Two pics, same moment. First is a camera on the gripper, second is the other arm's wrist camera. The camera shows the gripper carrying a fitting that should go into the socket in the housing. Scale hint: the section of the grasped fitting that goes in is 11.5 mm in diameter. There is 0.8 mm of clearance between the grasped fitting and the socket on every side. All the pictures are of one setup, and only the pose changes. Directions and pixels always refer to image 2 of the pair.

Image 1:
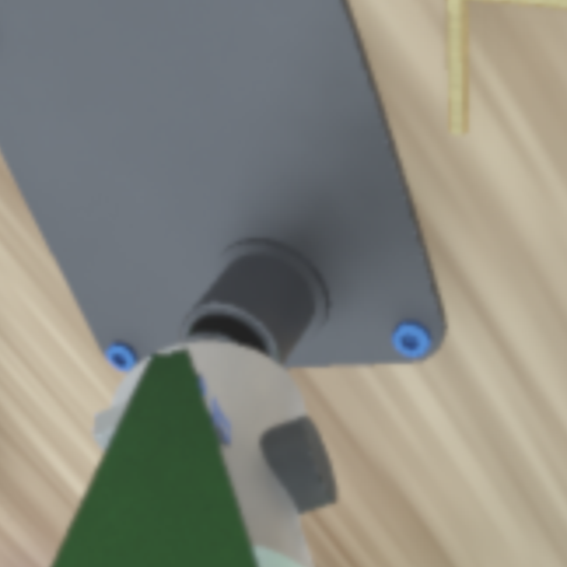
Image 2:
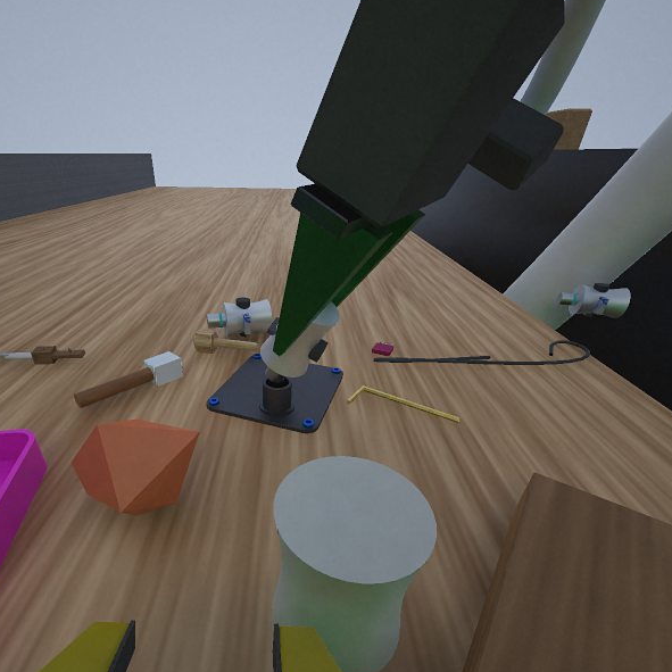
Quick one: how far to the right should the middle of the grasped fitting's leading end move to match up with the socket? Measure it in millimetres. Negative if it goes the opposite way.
+1.7

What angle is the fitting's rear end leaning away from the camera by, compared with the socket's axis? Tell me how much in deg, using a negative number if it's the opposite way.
-16

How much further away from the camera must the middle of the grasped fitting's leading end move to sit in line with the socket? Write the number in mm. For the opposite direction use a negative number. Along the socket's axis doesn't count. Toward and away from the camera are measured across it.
-1.1

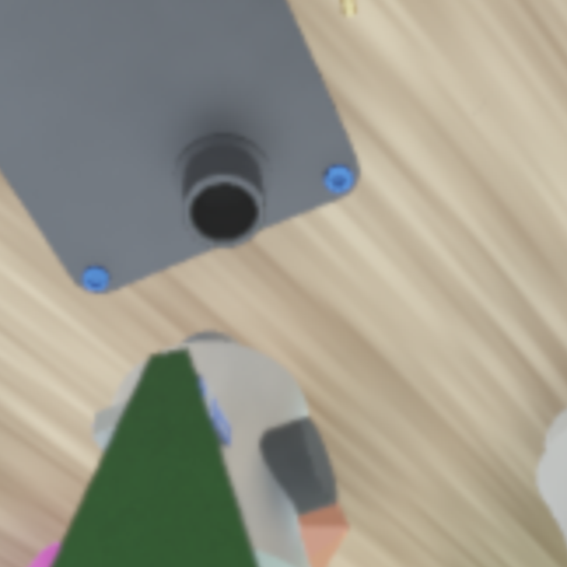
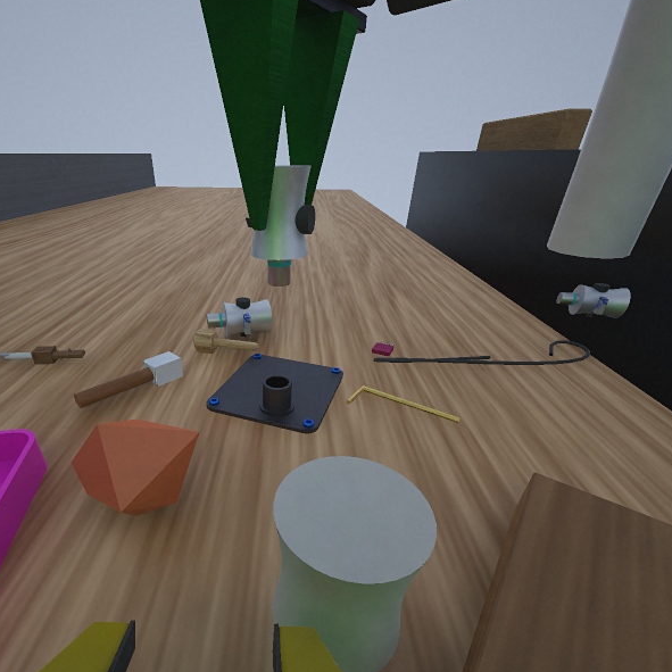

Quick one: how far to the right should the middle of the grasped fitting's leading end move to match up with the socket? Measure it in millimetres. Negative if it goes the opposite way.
-0.1

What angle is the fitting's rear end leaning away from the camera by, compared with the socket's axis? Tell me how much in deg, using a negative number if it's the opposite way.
0

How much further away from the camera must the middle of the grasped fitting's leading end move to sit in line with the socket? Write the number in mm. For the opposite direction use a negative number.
-4.4

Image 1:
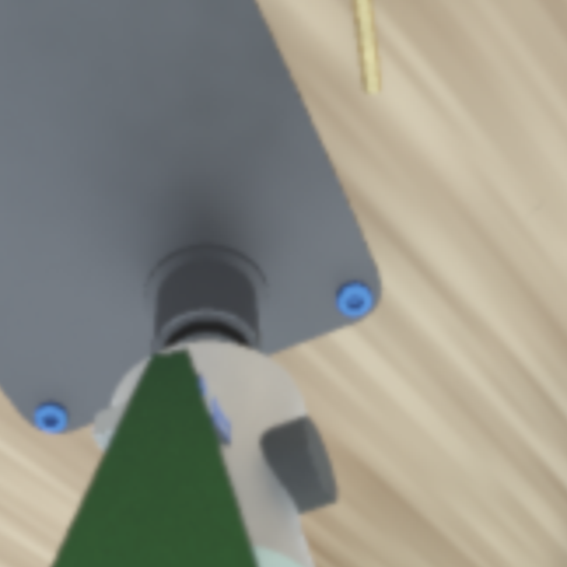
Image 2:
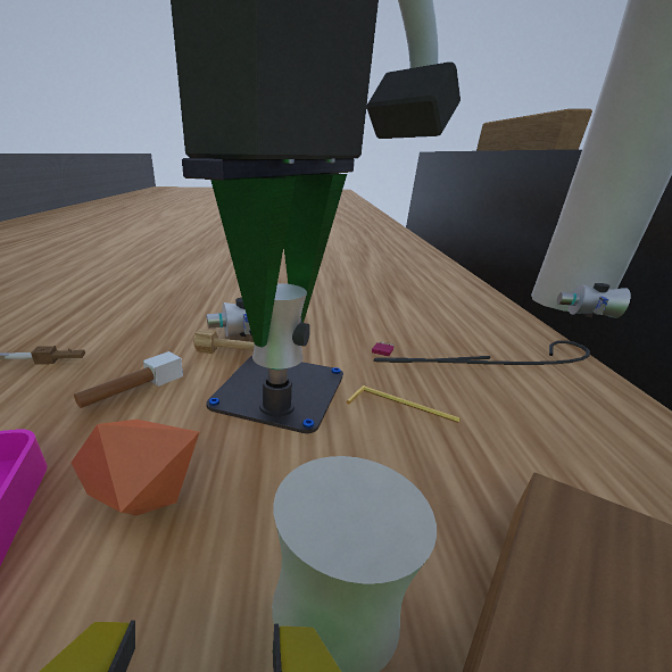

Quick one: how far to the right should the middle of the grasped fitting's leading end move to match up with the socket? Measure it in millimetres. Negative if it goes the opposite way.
0.0

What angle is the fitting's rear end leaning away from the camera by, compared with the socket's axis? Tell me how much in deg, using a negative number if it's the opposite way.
0

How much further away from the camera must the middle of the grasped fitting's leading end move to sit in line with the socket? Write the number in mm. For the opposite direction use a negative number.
0.0

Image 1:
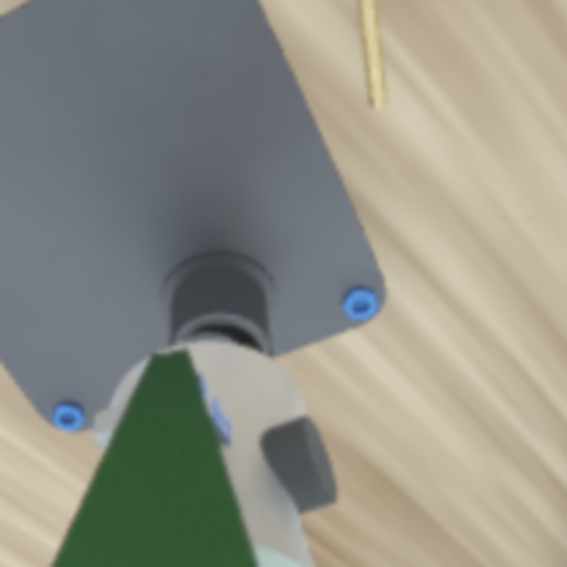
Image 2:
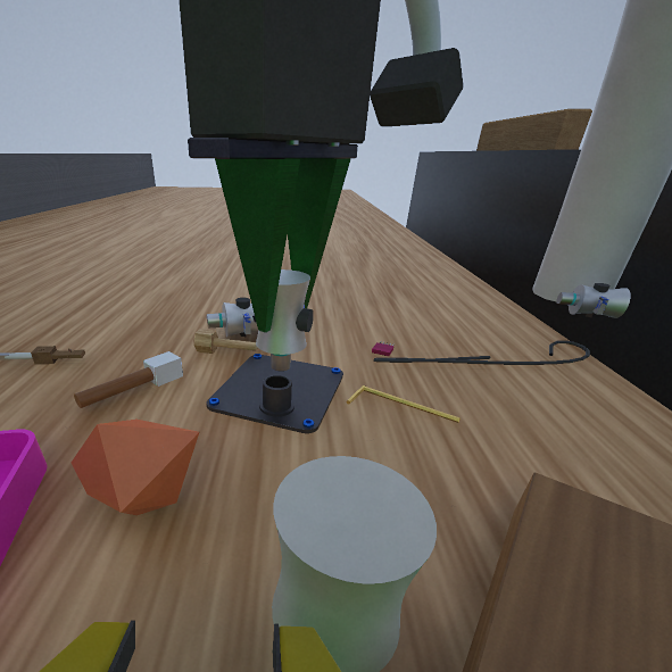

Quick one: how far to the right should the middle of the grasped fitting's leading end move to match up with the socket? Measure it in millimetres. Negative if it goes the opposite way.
-1.7

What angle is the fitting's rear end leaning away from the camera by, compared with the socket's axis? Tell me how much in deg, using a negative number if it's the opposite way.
0

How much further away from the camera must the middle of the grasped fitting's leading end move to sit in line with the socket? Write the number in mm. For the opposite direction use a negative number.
-4.8
